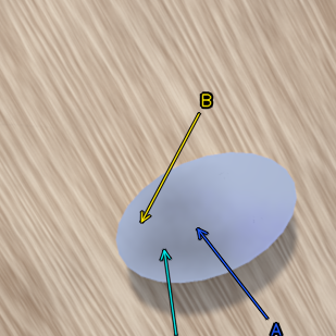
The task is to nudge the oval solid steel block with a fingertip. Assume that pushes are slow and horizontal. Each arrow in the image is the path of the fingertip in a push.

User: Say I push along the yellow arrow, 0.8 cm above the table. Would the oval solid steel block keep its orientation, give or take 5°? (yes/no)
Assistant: no

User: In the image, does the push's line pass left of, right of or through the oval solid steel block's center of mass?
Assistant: Left of it

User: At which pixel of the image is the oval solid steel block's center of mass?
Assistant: (203, 218)

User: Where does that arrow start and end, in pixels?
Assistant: From (199, 113) to (141, 221)
